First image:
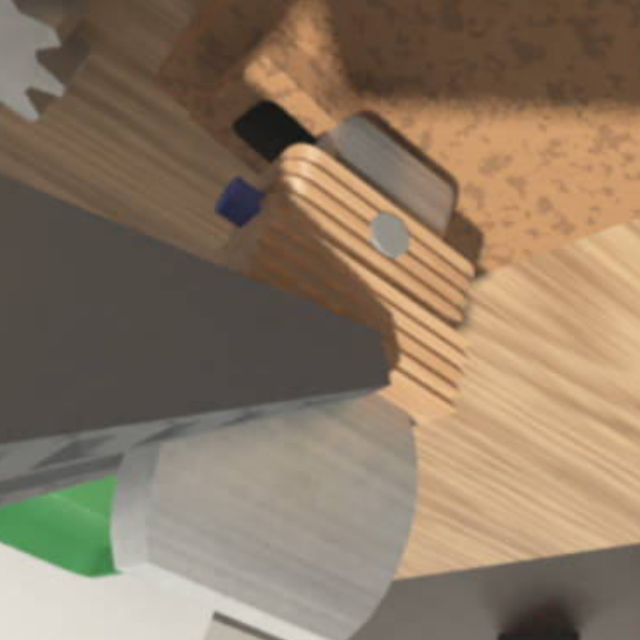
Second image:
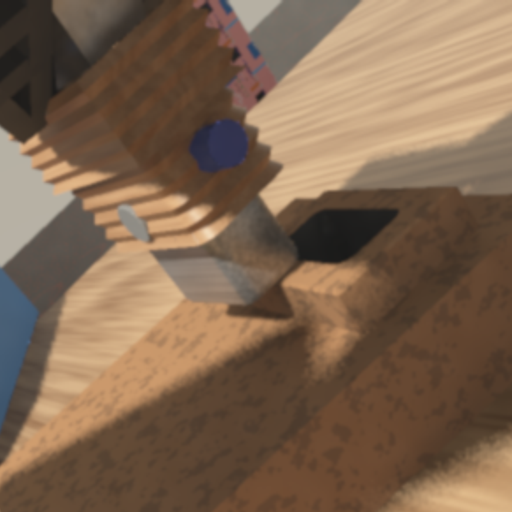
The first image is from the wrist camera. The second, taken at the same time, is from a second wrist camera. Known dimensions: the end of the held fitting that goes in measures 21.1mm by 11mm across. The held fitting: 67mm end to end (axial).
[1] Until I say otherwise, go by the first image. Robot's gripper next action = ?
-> Roll the held fitting 7° clockwise, as seen from its back end. Shift the held fitting 12.8 mm to the left and 6.4 mm further from the camera. Then push it straight in.

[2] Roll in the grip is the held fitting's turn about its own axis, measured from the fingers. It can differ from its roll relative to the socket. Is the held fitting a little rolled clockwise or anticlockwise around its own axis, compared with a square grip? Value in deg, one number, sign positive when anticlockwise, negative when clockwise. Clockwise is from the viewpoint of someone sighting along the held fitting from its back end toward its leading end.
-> 0

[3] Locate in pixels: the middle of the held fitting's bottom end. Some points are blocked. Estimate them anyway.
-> [386, 169]

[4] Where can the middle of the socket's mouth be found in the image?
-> [299, 157]

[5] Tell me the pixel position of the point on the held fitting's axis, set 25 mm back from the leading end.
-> [339, 301]

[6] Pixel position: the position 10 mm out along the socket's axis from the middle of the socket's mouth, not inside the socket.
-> [278, 204]

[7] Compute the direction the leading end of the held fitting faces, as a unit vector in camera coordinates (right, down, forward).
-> [0.25, -0.83, 0.50]

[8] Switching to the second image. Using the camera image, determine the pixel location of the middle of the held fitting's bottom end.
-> [241, 279]

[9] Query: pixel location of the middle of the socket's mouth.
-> [330, 234]

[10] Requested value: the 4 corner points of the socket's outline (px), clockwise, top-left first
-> [266, 256], [319, 208], [406, 208], [343, 266]

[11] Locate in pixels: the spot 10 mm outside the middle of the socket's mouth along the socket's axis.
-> [293, 176]

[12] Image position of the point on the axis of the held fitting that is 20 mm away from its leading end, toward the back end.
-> [161, 170]

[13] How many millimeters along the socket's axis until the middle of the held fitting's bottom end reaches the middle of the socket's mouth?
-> 0.7 mm

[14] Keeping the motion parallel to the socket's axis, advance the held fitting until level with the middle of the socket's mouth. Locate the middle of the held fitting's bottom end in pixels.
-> [244, 283]

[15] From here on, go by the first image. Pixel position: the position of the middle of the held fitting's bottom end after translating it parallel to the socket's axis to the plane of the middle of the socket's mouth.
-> [387, 165]

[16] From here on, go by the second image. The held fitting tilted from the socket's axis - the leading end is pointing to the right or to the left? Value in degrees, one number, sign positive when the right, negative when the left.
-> 1
